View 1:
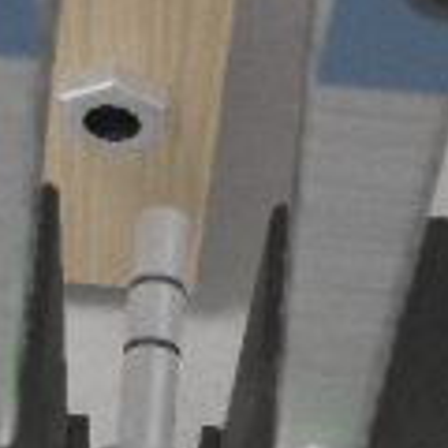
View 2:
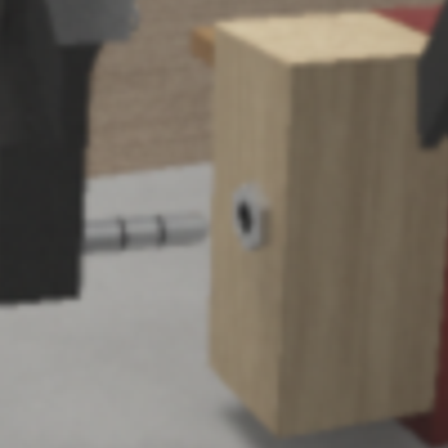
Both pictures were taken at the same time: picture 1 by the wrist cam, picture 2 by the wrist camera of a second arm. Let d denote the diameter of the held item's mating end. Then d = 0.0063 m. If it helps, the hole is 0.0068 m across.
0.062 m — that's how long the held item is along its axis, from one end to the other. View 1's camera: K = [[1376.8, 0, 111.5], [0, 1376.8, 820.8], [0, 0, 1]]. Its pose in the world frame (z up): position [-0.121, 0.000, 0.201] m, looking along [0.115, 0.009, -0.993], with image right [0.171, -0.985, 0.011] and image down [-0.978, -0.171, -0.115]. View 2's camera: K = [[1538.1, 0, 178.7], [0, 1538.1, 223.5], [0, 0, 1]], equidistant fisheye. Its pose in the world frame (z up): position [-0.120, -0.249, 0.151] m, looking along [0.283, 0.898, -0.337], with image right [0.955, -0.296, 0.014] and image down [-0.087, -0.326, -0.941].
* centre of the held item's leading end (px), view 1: (164, 215)
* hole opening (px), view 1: (111, 123)
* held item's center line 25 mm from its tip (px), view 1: (145, 423)
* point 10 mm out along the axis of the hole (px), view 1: (103, 204)
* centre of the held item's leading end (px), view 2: (203, 227)
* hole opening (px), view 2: (245, 217)
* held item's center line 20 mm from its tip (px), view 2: (102, 236)
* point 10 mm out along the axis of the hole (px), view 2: (197, 223)
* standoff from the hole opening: 11.7 mm
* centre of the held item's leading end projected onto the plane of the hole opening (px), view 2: (260, 220)
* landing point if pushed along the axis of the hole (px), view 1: (173, 120)
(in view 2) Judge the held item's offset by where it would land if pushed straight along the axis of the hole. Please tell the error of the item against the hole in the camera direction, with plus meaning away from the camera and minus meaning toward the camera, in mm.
-7.2 mm
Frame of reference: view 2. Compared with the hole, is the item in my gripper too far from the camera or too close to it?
It's too close to the camera.
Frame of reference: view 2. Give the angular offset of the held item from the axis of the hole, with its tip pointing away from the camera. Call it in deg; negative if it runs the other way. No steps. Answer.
1
